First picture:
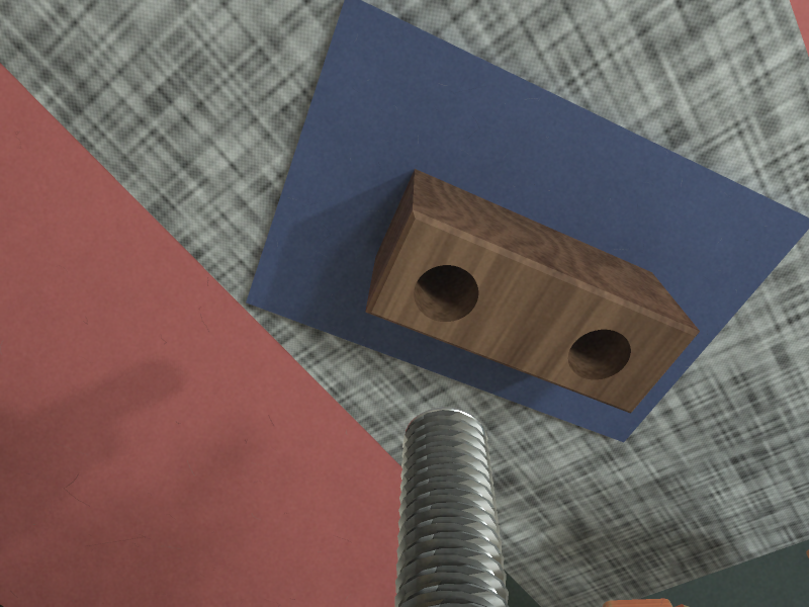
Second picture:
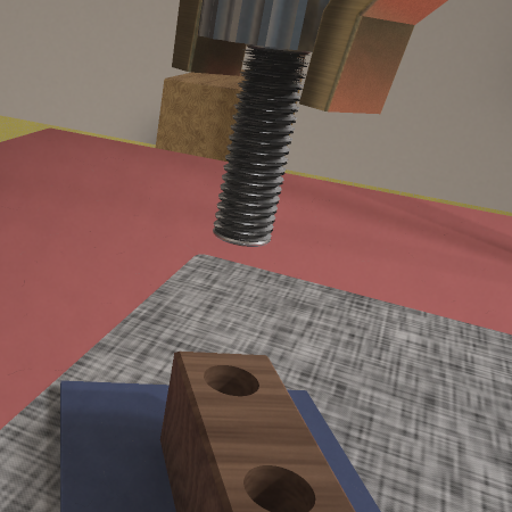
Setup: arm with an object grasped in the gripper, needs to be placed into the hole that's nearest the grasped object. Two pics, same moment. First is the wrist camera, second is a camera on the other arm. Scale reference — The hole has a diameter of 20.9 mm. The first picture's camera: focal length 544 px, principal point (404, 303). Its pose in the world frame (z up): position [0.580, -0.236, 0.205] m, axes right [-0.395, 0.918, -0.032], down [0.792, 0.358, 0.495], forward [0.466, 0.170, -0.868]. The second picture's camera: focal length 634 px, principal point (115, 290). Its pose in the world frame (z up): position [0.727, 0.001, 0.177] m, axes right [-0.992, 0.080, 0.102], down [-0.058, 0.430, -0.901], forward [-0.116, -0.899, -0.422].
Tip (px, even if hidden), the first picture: (444, 437)
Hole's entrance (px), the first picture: (446, 294)
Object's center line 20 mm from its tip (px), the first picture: (447, 506)
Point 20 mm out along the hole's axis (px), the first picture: (448, 327)
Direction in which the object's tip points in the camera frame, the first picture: [0.04, -0.50, 0.87]
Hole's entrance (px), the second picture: (231, 380)
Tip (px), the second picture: (241, 236)
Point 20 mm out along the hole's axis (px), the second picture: (241, 333)
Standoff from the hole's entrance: 57.2 mm
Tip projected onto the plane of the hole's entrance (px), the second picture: (212, 380)
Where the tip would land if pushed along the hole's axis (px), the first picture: (439, 313)
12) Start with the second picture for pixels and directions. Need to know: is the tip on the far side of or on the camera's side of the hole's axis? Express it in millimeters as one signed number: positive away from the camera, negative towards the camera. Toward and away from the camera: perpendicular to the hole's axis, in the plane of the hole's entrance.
-3.5
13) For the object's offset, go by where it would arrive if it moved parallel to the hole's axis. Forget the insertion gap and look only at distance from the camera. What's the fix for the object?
Move it away from the camera.
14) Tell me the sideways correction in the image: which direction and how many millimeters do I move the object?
Right, 6.7 mm
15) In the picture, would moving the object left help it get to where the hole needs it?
No
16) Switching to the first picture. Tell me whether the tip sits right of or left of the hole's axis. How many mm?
2.6 mm left
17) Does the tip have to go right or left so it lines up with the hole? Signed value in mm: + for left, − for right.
-2.6
